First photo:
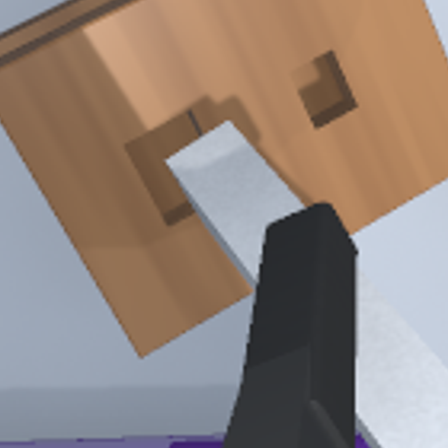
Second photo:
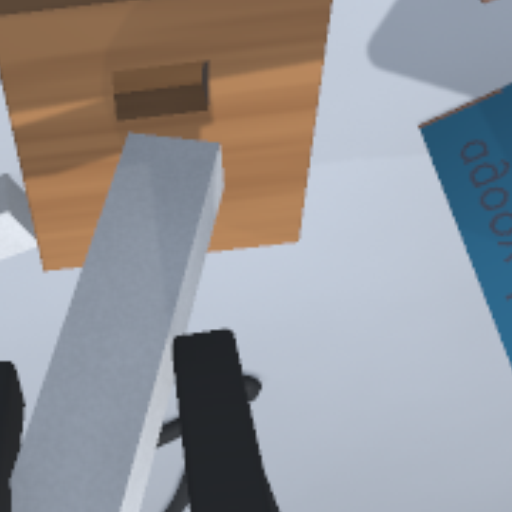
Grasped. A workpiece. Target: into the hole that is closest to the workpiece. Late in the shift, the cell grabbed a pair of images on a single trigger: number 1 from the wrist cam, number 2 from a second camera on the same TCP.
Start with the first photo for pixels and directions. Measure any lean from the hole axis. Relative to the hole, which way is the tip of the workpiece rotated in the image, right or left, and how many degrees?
Left, 10 degrees

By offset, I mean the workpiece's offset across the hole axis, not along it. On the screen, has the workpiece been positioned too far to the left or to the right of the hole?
It has been positioned too far to the right.

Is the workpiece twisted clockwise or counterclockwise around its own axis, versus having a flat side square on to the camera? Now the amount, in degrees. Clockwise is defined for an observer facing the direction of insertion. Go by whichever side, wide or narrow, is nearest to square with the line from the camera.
clockwise, 7°

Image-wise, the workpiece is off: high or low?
High

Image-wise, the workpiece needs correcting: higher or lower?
Lower

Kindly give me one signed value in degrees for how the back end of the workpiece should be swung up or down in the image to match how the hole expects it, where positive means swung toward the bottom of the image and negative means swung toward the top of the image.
-18°

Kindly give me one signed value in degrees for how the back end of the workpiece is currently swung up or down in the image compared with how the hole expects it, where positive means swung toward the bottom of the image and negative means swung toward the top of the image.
+18°
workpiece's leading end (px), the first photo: (215, 173)
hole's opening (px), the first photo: (179, 169)
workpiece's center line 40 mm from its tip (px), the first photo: (375, 371)
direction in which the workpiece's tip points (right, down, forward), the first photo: [-0.52, -0.50, 0.69]
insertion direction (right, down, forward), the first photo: [-0.38, -0.23, 0.89]
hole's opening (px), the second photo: (161, 91)
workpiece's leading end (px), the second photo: (177, 159)
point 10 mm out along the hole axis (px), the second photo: (170, 142)
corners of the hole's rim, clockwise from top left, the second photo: (111, 71), (208, 60), (208, 110), (116, 121)
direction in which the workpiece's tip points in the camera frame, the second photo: [0.28, -0.79, 0.55]
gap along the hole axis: 10.7 mm
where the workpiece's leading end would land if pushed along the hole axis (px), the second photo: (167, 105)
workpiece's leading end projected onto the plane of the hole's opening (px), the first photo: (195, 153)

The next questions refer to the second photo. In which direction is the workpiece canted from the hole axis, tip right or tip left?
right

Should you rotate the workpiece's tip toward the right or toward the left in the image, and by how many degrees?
Toward the left, 21°
